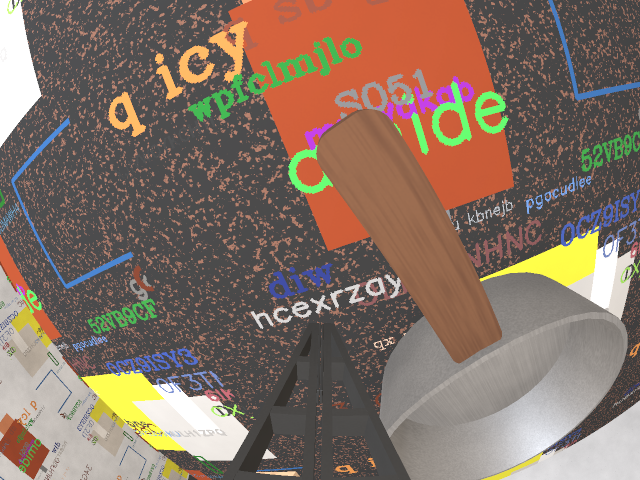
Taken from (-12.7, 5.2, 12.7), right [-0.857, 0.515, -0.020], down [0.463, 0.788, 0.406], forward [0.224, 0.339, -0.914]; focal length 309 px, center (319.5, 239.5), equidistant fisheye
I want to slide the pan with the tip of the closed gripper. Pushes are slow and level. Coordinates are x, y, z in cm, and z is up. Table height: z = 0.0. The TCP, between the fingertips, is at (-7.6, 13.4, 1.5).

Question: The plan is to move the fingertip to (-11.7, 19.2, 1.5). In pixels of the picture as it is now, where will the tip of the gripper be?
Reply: (439, 364)

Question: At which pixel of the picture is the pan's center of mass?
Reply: (493, 380)

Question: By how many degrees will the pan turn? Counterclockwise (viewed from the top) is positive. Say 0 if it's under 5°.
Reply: 0

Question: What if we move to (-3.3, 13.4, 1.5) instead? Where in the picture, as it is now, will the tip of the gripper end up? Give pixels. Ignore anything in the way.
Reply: (251, 358)
